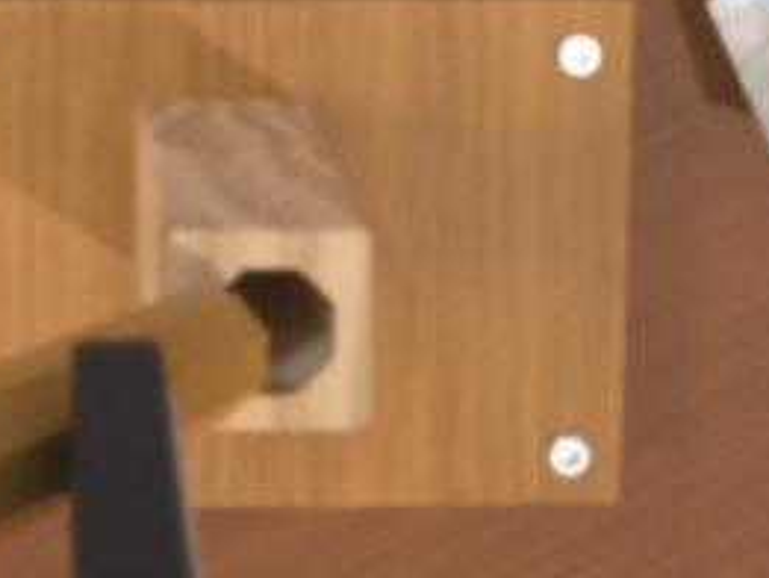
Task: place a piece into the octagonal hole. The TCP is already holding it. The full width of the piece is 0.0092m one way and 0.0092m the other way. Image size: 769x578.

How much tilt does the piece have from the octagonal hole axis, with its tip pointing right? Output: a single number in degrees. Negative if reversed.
22
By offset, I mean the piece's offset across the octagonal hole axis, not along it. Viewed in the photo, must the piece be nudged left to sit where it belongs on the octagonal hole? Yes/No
No
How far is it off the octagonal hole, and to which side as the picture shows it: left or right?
5 mm to the left
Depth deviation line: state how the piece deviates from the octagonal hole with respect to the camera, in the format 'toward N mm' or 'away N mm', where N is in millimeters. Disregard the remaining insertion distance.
toward 2 mm
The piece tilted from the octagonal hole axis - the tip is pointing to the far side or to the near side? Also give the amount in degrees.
19° to the far side
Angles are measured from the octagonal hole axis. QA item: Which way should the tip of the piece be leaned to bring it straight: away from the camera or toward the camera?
The tip should be leaned 19° toward the camera.
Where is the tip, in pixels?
(211, 351)
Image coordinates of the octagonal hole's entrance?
(270, 332)
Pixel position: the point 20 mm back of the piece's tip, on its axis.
(109, 398)
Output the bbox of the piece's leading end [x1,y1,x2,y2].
[156, 289, 267, 413]
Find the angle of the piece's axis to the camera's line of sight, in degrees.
23
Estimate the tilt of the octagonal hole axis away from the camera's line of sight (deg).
23
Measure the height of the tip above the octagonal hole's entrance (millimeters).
4
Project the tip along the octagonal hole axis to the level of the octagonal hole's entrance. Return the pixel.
(205, 329)
